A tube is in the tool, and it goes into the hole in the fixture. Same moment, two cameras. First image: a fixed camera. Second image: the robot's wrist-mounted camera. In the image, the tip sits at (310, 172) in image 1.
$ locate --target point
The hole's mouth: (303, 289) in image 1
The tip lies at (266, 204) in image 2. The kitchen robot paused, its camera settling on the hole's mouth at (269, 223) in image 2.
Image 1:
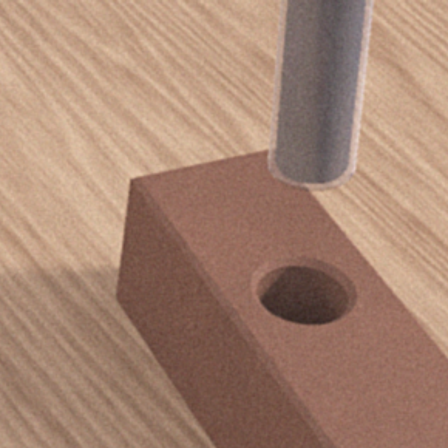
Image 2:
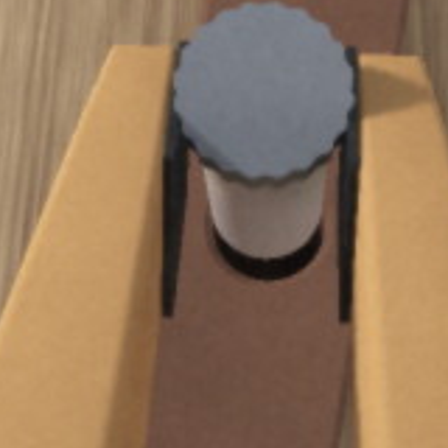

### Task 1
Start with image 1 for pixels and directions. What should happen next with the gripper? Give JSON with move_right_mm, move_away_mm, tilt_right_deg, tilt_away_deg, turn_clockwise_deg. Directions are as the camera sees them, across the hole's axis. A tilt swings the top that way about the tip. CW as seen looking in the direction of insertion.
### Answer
{"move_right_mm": 2.5, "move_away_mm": -3.1, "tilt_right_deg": 5, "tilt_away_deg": -6, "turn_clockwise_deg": 0}
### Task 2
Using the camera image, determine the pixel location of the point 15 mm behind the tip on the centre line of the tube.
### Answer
(319, 82)
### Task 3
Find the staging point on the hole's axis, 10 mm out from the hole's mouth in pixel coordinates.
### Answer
(314, 240)
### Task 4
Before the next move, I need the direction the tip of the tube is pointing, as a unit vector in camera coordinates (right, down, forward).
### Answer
[0.02, 0.81, 0.58]
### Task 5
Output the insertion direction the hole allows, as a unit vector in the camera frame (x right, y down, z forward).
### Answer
[-0.04, 0.73, 0.68]
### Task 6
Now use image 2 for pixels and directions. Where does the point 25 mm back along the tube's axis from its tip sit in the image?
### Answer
(265, 163)
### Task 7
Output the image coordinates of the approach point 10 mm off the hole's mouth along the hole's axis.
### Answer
(269, 199)
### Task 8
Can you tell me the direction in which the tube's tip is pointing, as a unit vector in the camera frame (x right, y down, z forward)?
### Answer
[-0.03, 0.30, 0.95]
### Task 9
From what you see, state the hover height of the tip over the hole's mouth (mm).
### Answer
20.2 mm
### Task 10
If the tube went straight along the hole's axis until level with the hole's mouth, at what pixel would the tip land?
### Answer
(265, 254)
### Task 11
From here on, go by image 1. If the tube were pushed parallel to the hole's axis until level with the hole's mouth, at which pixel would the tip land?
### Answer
(290, 274)
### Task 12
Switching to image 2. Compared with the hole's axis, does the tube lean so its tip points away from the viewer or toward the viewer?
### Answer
Away
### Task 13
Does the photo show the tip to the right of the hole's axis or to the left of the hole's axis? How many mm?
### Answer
Left, 0.4 mm
